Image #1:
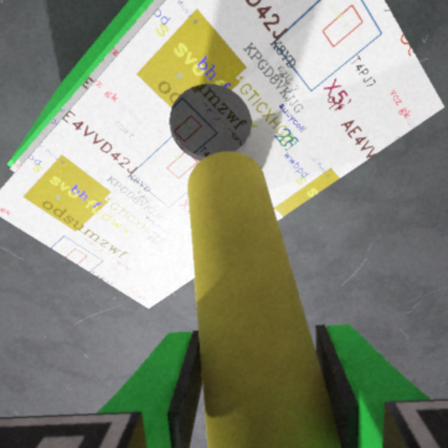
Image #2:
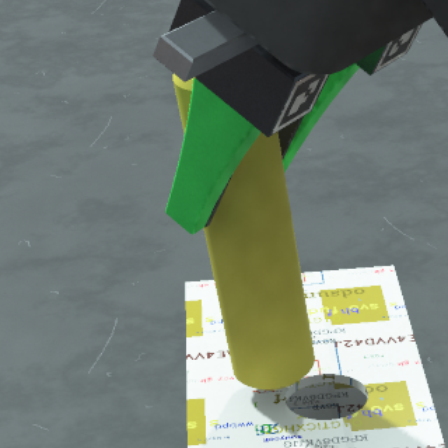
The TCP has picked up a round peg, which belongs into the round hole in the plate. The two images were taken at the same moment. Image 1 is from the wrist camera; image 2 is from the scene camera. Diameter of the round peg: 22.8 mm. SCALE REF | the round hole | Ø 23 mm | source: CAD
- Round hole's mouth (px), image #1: [210, 126]
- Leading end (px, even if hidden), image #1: [225, 183]
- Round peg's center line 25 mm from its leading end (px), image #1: [236, 239]
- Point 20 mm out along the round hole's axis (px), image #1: [207, 164]
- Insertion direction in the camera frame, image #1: [-0.02, -0.72, 0.69]
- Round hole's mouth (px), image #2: [326, 396]
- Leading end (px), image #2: [274, 369]
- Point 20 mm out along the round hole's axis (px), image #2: [323, 333]
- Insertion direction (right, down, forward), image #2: [0.04, 0.87, 0.49]
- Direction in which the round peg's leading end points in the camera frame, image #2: [0.12, 0.82, 0.56]
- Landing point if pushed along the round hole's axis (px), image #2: [276, 387]
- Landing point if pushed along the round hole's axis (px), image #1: [226, 171]
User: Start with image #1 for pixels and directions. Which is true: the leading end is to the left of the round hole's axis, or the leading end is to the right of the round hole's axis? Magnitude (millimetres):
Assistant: 5.1 mm right
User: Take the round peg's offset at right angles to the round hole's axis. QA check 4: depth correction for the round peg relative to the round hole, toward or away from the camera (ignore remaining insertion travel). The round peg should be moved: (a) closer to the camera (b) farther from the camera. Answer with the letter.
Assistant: a
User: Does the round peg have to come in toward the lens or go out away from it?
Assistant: in
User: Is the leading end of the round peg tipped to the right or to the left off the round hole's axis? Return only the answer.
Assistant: Left
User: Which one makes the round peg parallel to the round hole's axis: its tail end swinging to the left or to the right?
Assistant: Left
